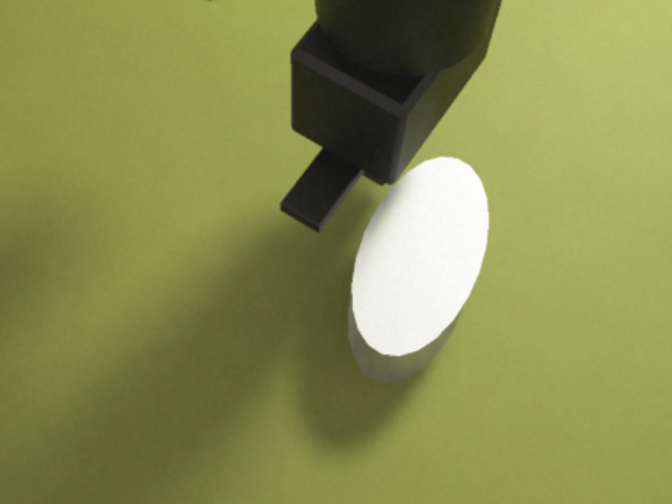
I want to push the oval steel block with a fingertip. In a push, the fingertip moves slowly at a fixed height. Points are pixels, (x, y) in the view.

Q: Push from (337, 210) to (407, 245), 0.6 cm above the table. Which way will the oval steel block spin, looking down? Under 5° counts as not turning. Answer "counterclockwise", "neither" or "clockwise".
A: clockwise
